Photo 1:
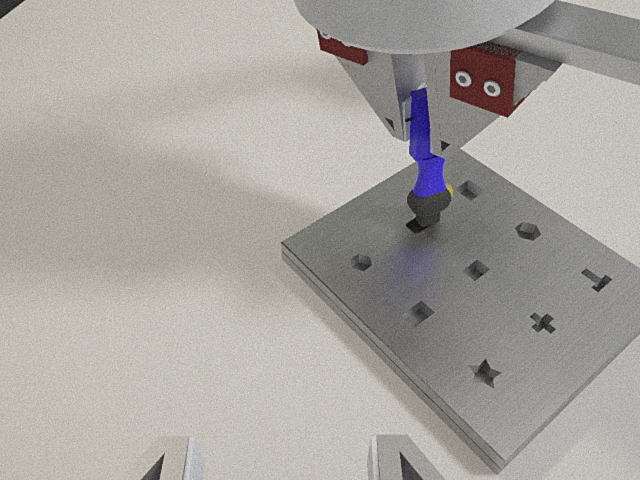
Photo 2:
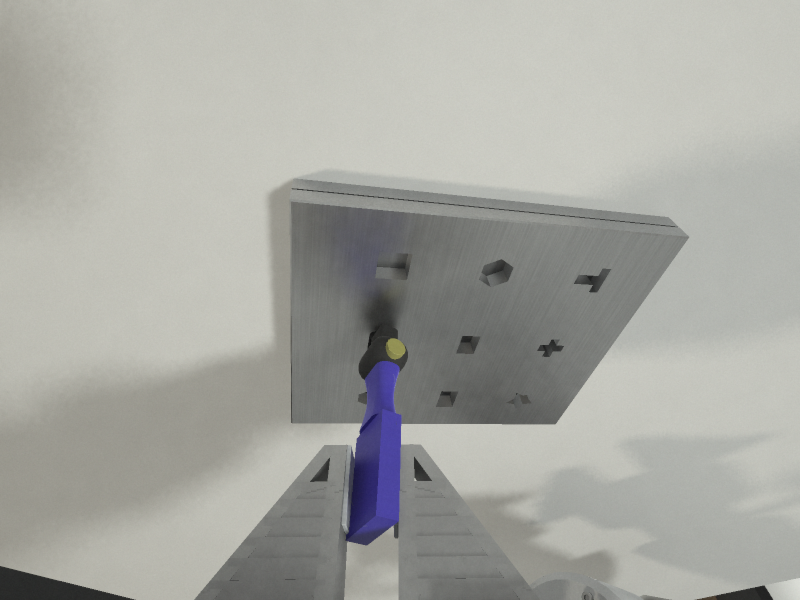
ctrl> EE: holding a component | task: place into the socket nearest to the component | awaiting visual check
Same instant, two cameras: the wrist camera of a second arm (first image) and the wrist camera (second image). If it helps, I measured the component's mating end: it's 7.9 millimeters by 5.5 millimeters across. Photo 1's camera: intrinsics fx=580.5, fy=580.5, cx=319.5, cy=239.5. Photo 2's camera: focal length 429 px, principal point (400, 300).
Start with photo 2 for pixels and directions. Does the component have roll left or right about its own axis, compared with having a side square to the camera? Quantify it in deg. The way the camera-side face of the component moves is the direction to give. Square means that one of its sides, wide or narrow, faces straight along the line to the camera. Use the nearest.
24° right

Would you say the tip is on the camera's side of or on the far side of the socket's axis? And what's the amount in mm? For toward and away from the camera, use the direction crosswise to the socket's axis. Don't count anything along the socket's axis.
3.4 mm to the camera's side

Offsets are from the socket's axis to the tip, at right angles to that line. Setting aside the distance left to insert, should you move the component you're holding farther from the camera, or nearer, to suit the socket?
Farther

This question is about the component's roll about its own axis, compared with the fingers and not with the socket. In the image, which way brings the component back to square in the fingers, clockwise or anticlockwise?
anticlockwise

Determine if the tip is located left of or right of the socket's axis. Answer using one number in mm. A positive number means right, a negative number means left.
1.8

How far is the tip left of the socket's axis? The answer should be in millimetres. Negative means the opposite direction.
-1.8

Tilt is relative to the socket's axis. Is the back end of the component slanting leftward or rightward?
It slants leftward.

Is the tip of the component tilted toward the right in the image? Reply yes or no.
yes

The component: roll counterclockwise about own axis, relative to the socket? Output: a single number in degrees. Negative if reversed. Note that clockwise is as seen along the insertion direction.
-19

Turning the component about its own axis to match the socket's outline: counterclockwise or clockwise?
counterclockwise

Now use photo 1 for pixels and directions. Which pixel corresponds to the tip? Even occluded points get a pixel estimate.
(427, 220)

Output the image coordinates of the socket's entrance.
(418, 224)

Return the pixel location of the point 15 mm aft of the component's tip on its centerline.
(429, 188)

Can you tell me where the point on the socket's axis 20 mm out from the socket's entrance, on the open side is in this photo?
(425, 184)

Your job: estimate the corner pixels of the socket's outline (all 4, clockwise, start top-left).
(404, 224), (420, 214), (432, 223), (416, 234)

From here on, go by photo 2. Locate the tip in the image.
(384, 334)

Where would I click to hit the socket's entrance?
(379, 341)

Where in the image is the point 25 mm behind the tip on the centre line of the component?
(379, 407)

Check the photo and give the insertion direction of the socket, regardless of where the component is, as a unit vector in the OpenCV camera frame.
[-0.10, -0.67, 0.74]

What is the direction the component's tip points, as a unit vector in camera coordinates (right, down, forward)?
[0.02, -0.66, 0.75]

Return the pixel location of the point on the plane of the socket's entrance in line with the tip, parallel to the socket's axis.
(384, 333)

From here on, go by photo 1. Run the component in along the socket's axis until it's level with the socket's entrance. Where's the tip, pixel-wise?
(427, 221)
